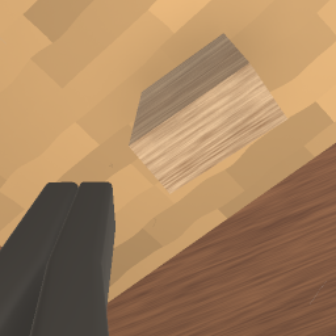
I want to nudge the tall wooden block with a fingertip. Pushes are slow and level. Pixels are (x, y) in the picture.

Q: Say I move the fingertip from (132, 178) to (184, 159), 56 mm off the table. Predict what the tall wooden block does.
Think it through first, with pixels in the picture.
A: In the picture, it goes mostly right.
The center of mass is at (200, 102). Projected to the push's height, it's at (202, 113).
The push's line passes below the center of mass.
Pushing right, below the center of mass, turns it counterclockwise.
Answer: It slides, and turns counterclockwise by about 20° (seen from above).
